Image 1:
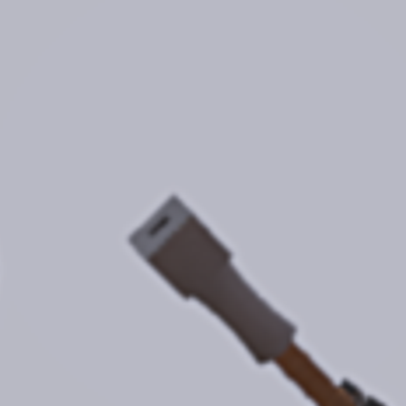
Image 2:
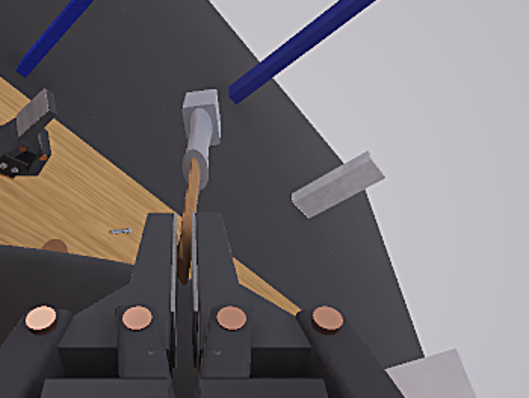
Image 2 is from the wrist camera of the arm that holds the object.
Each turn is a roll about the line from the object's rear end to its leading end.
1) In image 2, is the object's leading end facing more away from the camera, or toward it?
Away
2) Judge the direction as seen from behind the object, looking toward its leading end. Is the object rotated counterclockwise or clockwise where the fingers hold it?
Counterclockwise
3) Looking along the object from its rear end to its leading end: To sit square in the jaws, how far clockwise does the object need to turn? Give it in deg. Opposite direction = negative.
9
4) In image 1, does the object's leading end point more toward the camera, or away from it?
Toward
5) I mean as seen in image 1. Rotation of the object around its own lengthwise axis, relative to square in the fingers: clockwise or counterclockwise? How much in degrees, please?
Clockwise, 9 deg
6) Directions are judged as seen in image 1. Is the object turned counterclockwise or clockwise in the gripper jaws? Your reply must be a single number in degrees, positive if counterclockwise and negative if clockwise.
-9
